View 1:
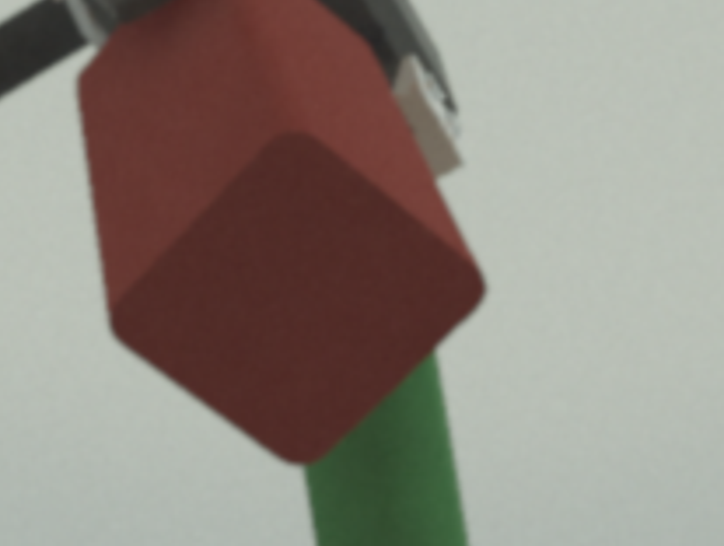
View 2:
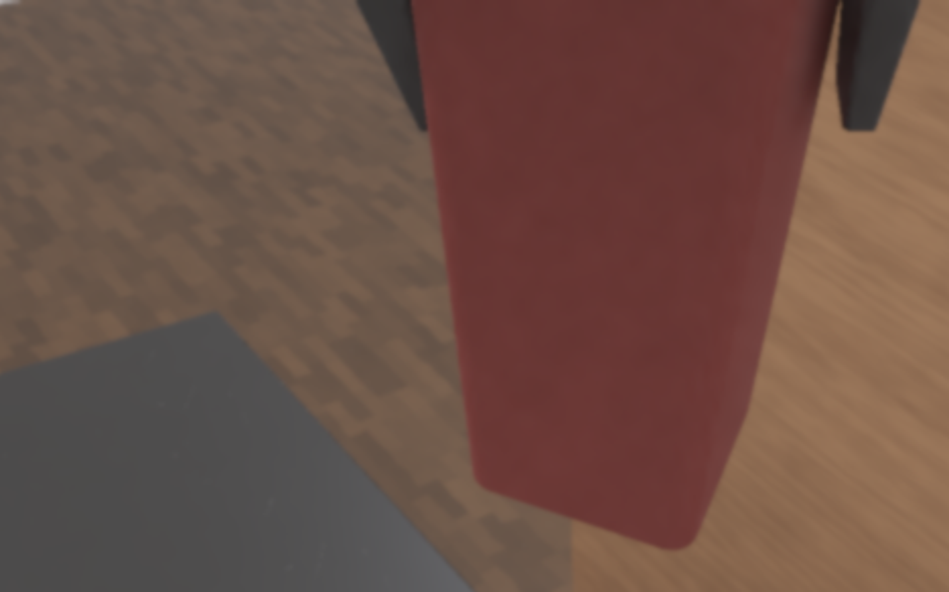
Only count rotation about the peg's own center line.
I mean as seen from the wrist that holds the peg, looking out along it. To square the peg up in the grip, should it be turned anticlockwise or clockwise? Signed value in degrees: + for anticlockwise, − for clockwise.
+18
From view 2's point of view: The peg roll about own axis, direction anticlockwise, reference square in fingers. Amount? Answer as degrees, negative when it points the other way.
-18
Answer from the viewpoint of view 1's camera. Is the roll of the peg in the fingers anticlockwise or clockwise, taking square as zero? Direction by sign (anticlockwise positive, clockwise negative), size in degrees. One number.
+18
